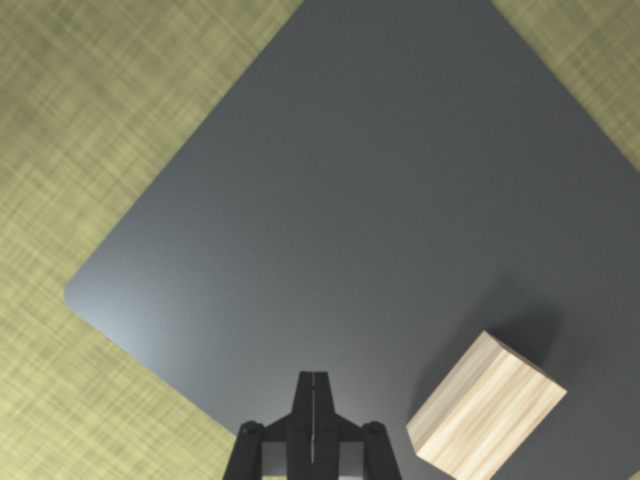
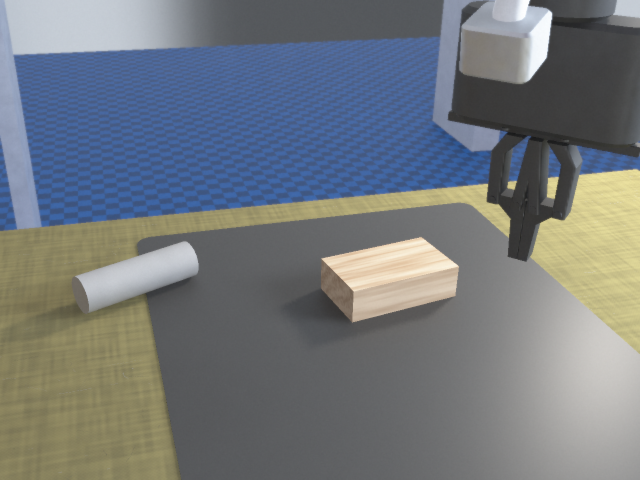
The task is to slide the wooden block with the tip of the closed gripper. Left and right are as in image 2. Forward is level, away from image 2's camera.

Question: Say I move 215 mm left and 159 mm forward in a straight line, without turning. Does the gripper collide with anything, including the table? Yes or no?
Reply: No
